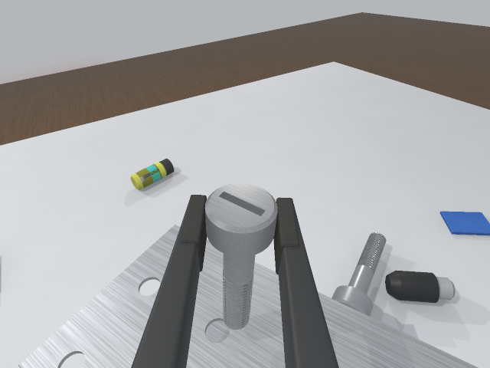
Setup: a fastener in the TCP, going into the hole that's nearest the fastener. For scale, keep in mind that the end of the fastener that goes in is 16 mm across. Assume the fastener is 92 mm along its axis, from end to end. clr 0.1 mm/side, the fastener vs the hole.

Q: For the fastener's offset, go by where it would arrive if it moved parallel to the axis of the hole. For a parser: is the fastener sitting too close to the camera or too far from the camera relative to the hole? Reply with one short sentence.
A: It is too close to the camera.
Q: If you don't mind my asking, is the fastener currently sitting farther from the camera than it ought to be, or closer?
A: closer
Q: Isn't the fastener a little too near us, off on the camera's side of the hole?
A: Yes
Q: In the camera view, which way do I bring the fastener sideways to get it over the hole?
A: To the left
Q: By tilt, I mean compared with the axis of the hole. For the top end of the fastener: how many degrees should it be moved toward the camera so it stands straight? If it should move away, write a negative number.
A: -4°
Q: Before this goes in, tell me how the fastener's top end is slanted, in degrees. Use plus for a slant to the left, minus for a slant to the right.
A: -6°
